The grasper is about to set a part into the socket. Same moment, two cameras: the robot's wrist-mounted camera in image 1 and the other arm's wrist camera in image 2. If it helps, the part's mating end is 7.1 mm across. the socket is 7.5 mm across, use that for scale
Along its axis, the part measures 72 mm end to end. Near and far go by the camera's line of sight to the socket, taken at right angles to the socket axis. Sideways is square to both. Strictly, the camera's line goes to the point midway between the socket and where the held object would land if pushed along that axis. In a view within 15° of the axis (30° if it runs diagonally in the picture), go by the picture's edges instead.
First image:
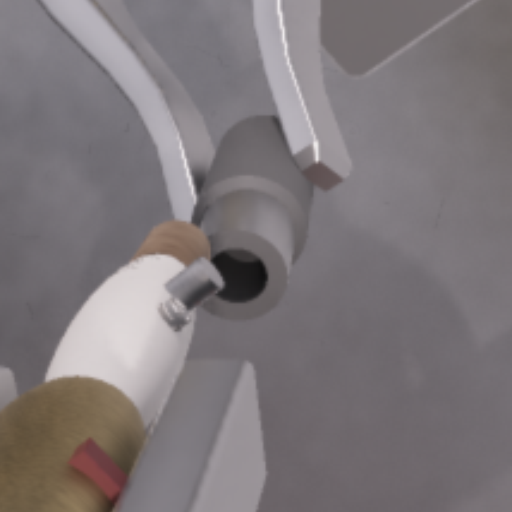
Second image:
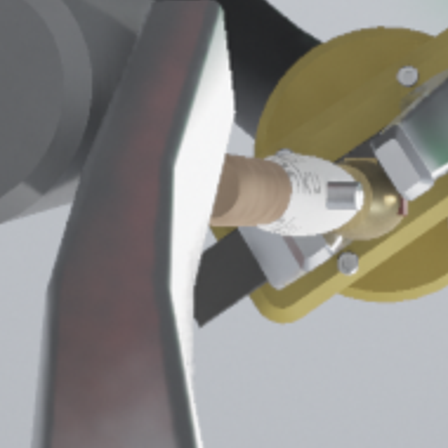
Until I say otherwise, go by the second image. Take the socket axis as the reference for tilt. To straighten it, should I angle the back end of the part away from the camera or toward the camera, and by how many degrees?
Away from the camera, 6 degrees
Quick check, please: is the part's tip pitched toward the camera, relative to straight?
No
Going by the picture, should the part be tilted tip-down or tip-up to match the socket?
tip-down
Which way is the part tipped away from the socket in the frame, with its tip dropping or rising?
rising
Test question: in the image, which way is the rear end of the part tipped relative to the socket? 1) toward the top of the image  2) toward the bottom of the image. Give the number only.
2
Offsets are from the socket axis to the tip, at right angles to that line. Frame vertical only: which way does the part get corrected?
Toward the top
